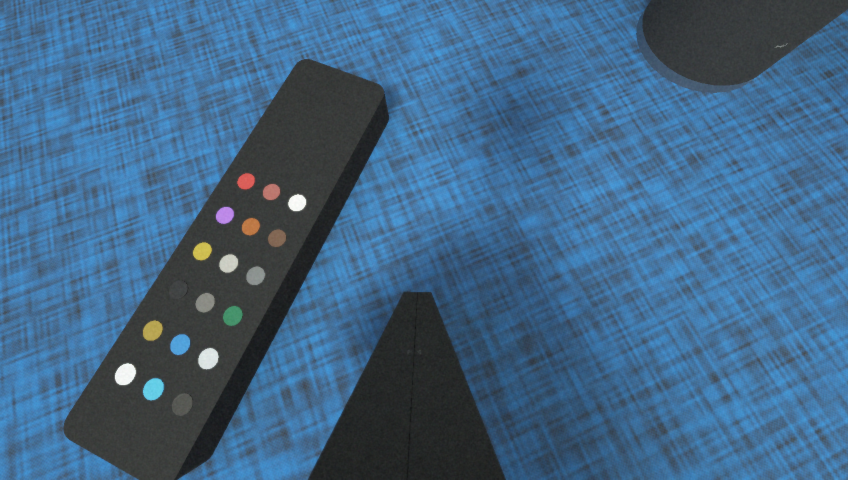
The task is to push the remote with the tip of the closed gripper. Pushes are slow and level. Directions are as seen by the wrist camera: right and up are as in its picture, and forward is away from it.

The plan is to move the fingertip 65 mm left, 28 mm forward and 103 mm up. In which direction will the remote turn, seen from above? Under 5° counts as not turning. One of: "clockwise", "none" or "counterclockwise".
counterclockwise
